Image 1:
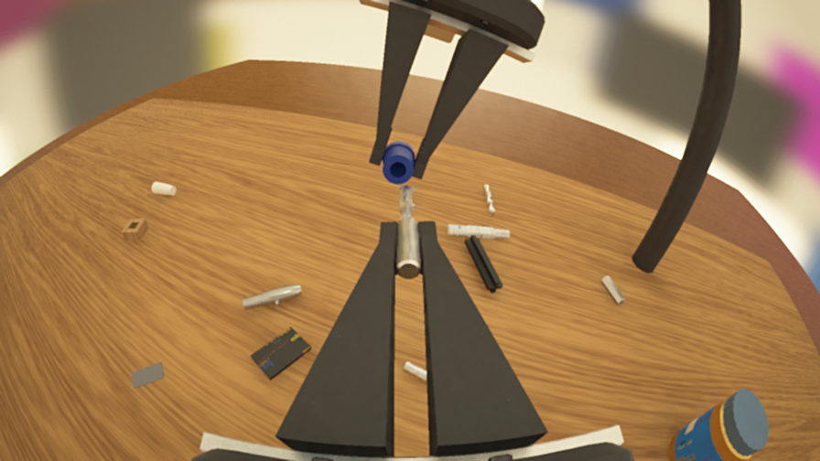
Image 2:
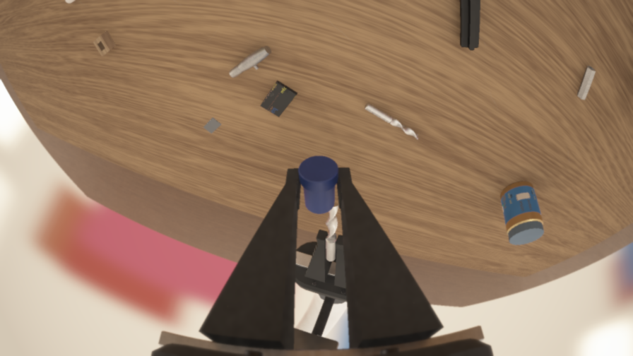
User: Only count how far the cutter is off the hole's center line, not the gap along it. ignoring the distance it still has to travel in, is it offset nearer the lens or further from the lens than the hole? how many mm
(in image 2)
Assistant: further from the lens, 5.6 mm

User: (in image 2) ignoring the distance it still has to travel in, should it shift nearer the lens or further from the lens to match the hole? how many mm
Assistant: nearer the lens, 5.6 mm

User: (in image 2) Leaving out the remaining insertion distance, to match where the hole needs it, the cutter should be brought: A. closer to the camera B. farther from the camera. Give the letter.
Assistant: A

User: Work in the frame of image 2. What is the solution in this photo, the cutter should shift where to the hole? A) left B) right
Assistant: A

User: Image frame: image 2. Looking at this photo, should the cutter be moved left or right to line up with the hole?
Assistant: It should be moved left.

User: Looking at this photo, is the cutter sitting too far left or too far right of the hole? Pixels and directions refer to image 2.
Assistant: It's sitting too far right.
